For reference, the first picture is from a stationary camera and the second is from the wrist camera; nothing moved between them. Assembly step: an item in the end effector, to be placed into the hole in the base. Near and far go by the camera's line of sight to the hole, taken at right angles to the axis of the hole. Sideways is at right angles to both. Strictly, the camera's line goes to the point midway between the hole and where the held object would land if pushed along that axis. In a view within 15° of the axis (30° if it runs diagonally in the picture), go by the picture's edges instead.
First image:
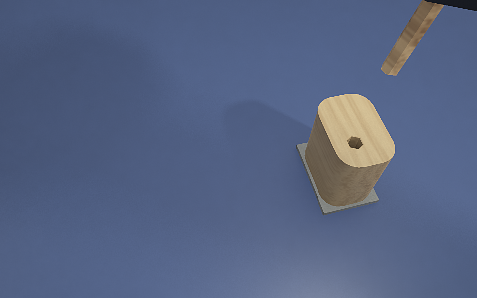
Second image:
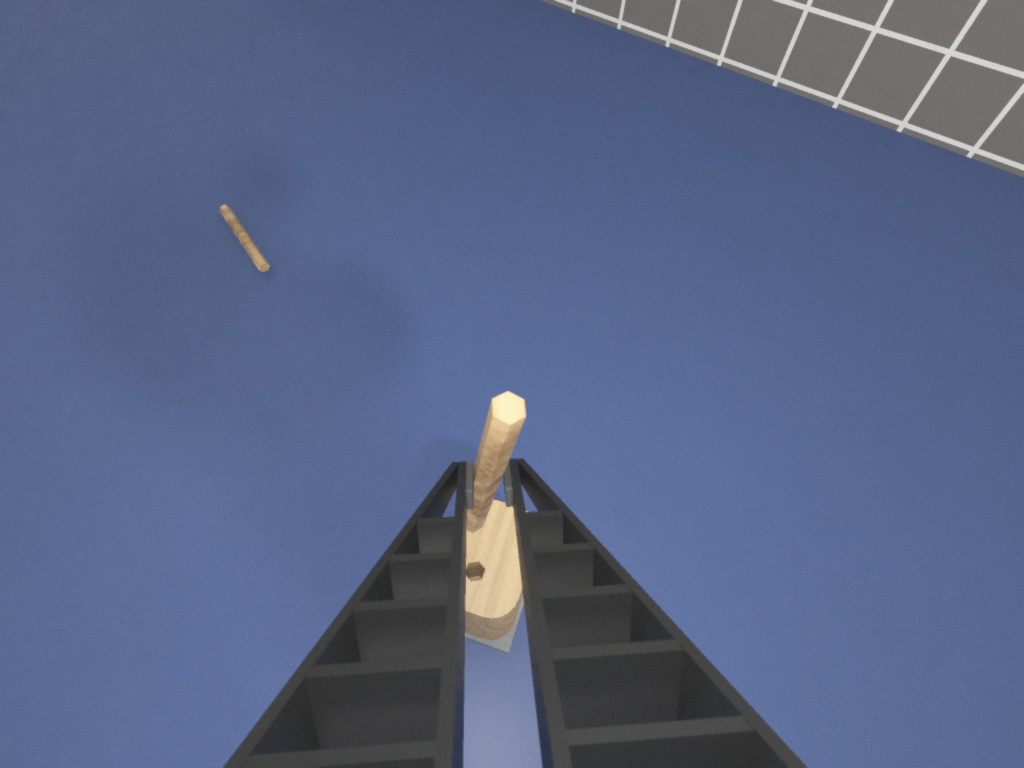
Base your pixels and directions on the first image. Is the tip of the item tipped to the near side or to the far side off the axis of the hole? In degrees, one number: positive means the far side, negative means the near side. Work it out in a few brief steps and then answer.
If it were straight, the item would be seen about 47° from end-on
It's seen about 52° from end-on
Its back end leans 52 - 47 = 5° to the far side, so its tip points to the near side
=> -5
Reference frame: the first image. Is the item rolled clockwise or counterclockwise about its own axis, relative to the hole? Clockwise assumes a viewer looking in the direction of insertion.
Counterclockwise
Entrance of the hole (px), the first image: (355, 142)
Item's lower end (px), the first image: (388, 70)
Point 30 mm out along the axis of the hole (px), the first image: (372, 104)
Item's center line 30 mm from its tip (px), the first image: (429, 8)
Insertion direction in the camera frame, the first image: [-0.03, 0.54, 0.84]
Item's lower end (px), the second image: (471, 521)
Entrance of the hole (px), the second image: (474, 570)
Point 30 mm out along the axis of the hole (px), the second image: (473, 545)
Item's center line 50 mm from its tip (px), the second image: (493, 455)
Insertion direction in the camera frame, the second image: [-0.04, 0.57, 0.82]
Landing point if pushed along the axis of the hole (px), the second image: (475, 570)
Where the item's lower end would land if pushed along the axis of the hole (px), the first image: (354, 141)
